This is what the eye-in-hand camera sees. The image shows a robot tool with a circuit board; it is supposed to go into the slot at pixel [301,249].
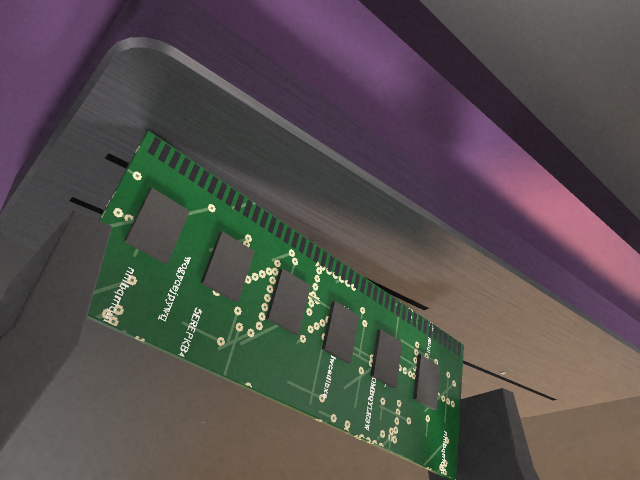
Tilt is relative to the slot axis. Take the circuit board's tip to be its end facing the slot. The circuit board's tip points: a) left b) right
b
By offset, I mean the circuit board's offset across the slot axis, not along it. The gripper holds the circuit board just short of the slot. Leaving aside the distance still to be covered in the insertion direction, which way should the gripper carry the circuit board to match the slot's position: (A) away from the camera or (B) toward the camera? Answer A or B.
A
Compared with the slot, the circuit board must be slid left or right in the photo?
Left
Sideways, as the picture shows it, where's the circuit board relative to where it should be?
Too far right
